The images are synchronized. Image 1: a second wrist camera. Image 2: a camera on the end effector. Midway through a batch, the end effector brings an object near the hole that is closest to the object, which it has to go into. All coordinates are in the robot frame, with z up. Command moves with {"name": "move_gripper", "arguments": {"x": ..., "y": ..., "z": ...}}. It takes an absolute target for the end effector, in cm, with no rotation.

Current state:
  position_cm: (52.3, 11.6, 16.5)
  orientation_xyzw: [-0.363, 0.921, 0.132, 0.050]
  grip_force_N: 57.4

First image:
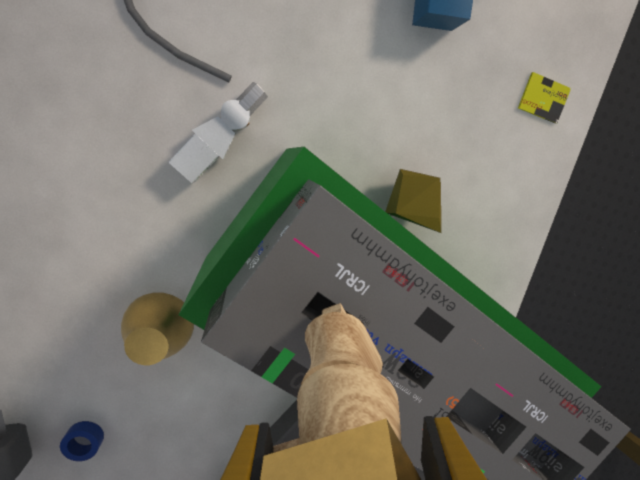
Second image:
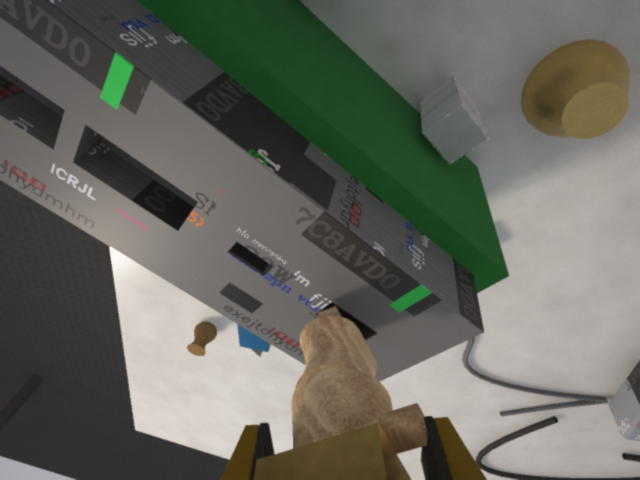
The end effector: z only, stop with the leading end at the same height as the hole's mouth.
{"name": "move_gripper", "arguments": {"x": 52.3, "y": 11.6, "z": 16.2}}
